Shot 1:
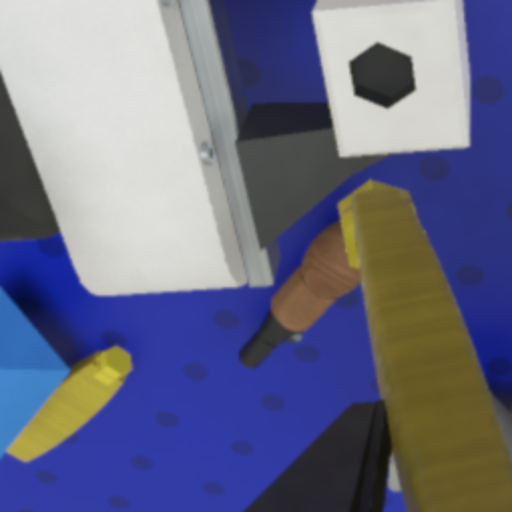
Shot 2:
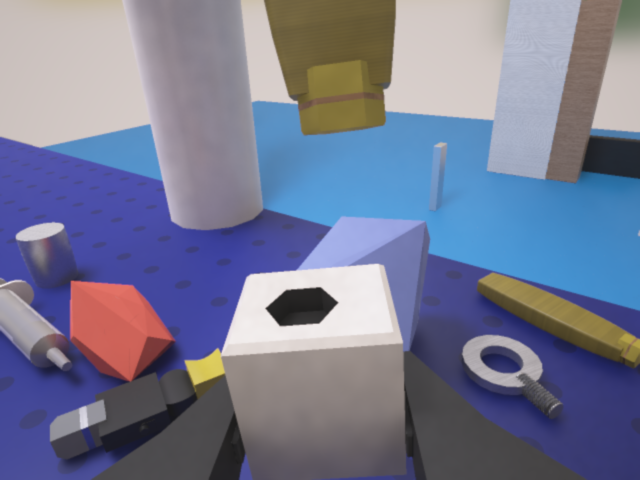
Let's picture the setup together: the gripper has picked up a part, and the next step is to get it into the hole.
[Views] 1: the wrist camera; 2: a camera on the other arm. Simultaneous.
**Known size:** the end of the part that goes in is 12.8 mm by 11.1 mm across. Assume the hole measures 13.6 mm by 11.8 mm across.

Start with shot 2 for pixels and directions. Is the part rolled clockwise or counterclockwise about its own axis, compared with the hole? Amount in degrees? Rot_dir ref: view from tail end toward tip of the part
clockwise, 2°
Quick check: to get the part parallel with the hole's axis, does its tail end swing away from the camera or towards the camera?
towards
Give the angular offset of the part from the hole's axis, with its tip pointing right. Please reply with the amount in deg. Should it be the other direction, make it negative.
0
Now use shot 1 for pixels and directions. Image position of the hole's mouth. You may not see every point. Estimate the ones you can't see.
(382, 76)
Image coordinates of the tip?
(375, 213)
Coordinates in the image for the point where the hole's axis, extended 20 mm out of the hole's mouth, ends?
(371, 126)
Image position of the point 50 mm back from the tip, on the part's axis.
(441, 440)
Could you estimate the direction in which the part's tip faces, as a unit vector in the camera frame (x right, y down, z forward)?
[-0.22, -0.47, 0.86]
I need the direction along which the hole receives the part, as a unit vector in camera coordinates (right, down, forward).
[0.03, -0.52, 0.86]
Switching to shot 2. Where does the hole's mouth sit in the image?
(301, 305)
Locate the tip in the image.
(343, 130)
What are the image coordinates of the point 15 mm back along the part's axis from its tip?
(332, 23)
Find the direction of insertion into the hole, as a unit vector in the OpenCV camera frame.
[0.10, 0.90, 0.43]
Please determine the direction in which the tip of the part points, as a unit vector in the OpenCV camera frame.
[0.12, 0.97, 0.19]
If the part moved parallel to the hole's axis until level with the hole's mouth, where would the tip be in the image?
(357, 300)
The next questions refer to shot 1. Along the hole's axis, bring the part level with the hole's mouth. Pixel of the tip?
(391, 125)
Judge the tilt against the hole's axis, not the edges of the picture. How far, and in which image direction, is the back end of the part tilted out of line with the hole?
13° to the right
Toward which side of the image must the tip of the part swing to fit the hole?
Right
